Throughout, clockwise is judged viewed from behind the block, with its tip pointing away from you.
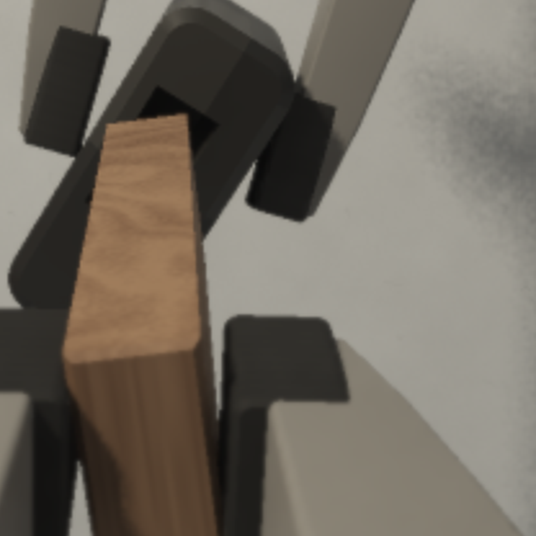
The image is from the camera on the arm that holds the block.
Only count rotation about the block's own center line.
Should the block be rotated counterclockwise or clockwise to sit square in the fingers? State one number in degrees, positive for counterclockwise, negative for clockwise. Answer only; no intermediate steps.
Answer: -9
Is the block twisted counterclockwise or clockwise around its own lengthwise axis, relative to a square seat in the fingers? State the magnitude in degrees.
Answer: Counterclockwise, 9 degrees
